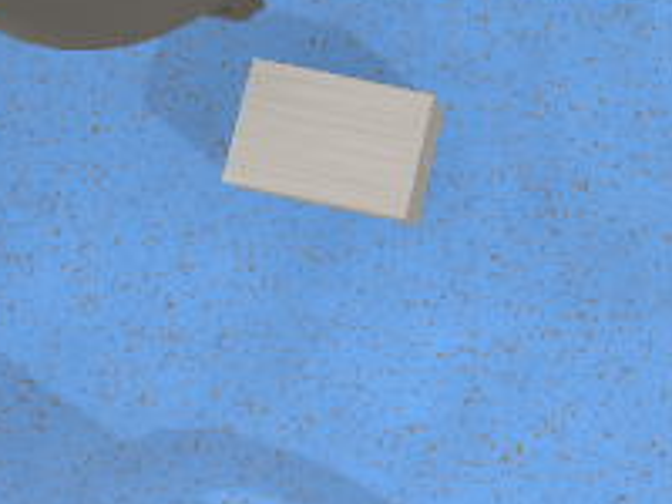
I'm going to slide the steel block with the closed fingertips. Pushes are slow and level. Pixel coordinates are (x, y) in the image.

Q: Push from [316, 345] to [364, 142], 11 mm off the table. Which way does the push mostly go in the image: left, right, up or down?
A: up

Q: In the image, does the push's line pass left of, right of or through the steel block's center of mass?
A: Right of it

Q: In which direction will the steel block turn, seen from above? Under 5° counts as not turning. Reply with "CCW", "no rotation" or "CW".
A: CCW
